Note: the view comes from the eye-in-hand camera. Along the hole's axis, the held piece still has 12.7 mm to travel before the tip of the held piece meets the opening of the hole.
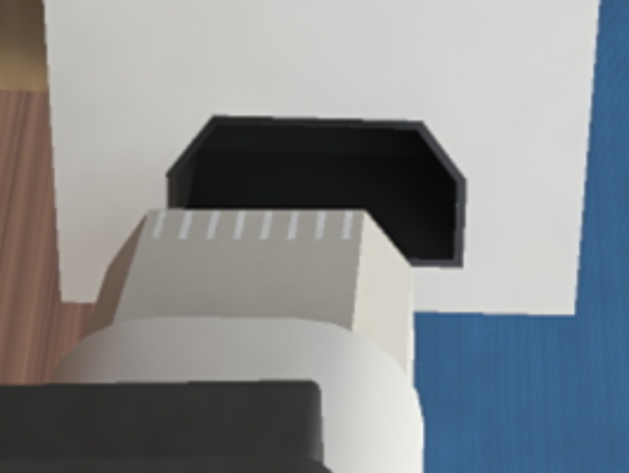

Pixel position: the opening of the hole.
[316, 192]
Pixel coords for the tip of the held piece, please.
[260, 279]
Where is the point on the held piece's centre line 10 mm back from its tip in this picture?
[244, 364]
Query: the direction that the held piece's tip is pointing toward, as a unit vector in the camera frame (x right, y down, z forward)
[0.04, -0.35, 0.94]
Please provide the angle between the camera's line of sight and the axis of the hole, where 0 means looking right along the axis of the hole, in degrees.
34°
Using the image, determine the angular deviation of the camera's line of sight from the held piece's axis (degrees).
35°
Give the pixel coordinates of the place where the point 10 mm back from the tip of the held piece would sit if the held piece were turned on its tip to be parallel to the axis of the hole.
[249, 368]
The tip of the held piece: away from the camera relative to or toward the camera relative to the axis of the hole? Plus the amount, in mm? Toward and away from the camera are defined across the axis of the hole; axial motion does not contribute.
Toward, 0.5 mm
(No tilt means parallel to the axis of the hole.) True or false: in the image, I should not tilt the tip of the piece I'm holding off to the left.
False
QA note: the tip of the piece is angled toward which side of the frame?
Right
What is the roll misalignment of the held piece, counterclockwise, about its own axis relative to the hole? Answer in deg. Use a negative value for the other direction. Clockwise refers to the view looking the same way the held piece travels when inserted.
3
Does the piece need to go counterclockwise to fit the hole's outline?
No
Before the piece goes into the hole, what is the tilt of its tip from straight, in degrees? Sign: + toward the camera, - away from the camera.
-2°
